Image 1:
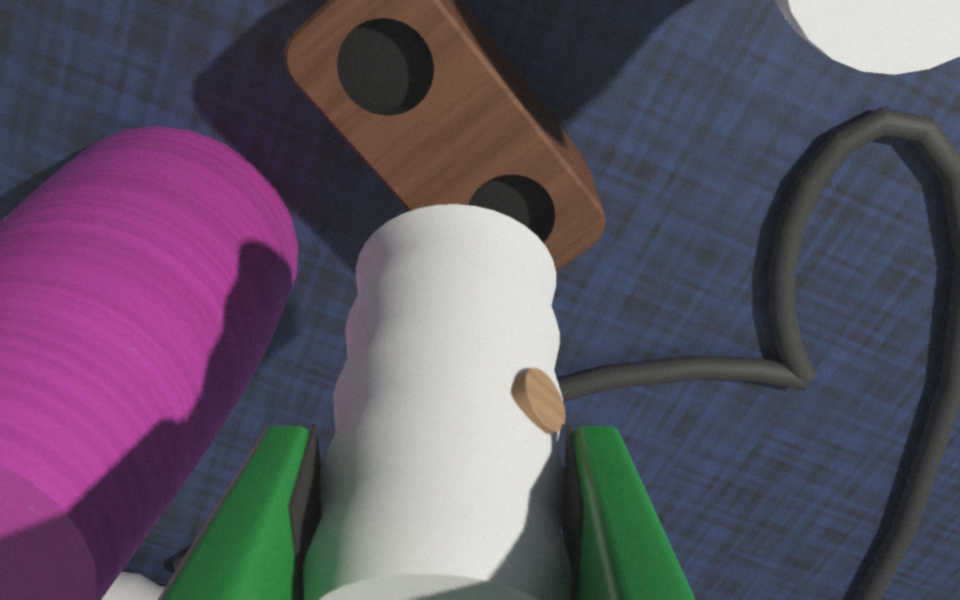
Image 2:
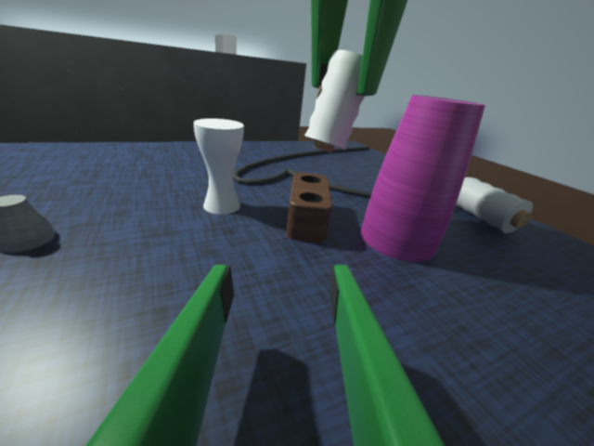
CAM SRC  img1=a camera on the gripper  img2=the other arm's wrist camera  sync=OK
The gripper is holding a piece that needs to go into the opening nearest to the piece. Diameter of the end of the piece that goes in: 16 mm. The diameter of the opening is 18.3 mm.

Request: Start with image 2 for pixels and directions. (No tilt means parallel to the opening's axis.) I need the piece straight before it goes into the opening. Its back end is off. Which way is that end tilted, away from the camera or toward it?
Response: Away from the camera.

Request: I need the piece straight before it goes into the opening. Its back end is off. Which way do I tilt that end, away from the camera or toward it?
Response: Toward the camera.

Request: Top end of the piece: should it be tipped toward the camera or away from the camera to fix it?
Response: toward

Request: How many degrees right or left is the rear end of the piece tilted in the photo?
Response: 11° right.

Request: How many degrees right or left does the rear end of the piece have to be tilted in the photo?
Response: 11° left.

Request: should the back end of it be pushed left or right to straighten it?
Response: left

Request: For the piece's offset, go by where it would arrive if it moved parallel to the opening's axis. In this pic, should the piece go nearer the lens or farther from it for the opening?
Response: Farther

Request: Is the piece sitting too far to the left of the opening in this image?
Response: No

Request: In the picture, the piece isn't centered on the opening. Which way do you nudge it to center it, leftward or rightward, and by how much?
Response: Leftward, 6 mm
